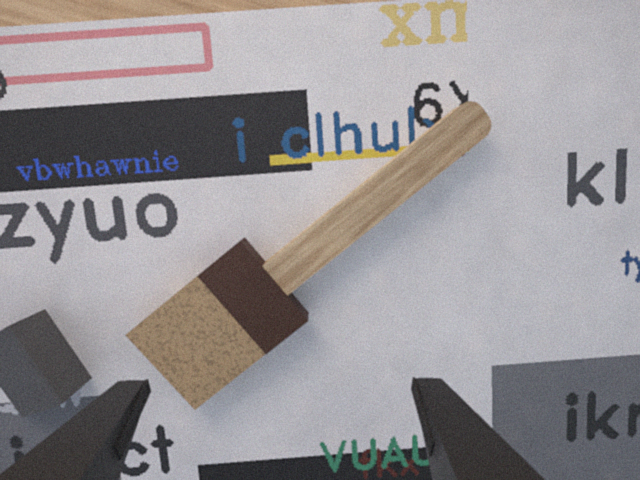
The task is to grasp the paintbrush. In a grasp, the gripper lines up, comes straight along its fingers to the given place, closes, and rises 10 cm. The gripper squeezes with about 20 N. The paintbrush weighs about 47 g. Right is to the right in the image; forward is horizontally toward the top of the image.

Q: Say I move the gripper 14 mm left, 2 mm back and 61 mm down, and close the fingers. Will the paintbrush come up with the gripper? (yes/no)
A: no

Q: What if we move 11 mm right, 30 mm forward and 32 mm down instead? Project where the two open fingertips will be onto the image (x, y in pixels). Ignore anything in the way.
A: [208, 272] and [422, 272]

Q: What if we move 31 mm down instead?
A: [181, 346] and [392, 345]

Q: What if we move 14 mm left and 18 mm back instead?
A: [111, 436] and [369, 433]

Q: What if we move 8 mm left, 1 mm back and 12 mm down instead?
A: [140, 371] and [380, 369]

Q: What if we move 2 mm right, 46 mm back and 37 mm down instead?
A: [195, 442] and [391, 440]

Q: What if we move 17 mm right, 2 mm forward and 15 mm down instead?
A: [214, 358] and [447, 357]

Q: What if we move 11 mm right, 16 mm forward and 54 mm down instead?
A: [220, 293] and [406, 292]
